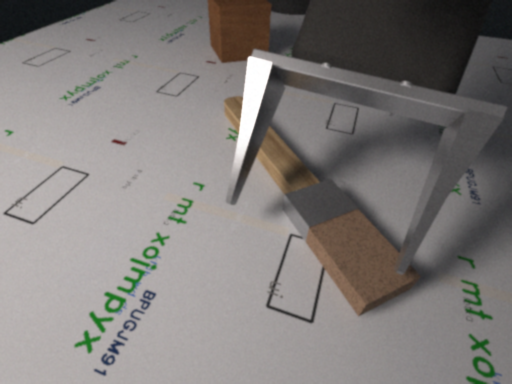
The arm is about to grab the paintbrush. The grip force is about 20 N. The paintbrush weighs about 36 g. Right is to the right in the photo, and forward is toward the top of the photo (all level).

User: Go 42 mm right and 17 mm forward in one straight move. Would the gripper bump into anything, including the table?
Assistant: No.
